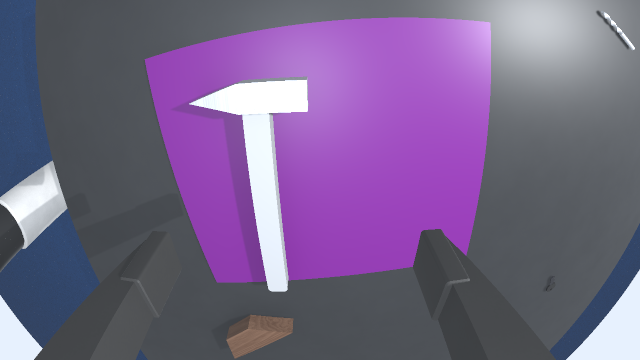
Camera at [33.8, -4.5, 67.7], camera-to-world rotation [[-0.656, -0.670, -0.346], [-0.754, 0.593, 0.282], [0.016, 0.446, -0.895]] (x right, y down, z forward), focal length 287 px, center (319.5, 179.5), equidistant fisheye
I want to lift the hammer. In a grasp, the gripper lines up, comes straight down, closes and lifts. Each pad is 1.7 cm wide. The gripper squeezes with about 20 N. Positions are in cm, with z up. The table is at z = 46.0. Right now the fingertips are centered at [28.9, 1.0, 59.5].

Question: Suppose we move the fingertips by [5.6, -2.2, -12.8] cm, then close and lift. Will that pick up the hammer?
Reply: No
